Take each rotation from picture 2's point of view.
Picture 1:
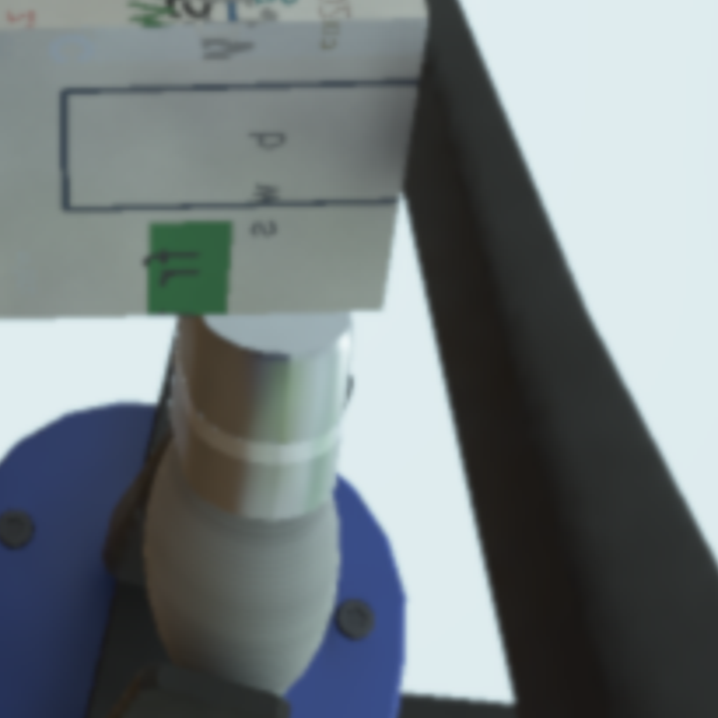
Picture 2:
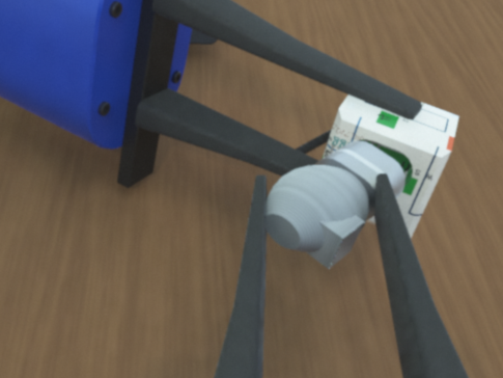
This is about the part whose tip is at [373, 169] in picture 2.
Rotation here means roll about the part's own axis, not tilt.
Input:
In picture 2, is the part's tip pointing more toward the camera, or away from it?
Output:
away

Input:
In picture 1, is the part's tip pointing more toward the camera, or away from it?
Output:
toward

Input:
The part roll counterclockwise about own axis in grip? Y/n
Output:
no
